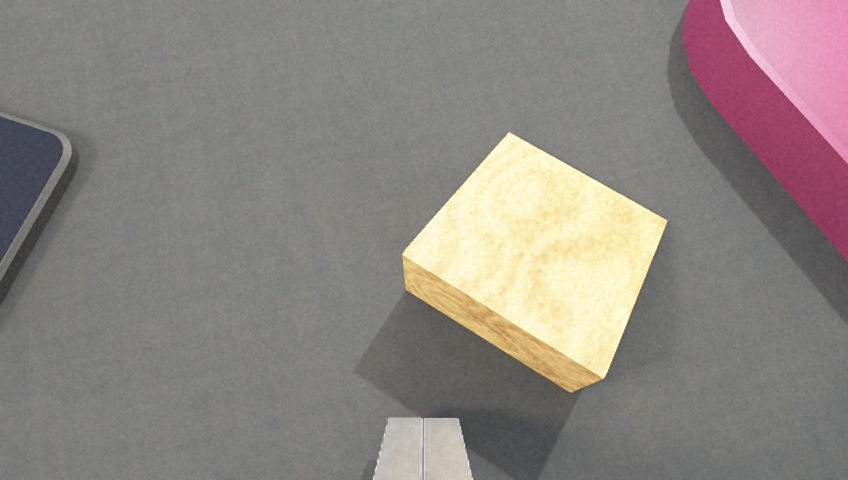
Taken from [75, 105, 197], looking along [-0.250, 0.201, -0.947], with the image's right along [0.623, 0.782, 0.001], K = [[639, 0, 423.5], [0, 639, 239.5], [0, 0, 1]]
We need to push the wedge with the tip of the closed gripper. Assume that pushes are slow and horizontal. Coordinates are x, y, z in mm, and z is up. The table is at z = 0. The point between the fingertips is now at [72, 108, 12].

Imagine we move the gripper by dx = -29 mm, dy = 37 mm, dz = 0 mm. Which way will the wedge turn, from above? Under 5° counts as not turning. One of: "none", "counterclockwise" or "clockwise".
clockwise

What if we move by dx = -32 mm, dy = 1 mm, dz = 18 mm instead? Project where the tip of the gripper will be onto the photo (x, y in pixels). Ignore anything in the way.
[351, 338]
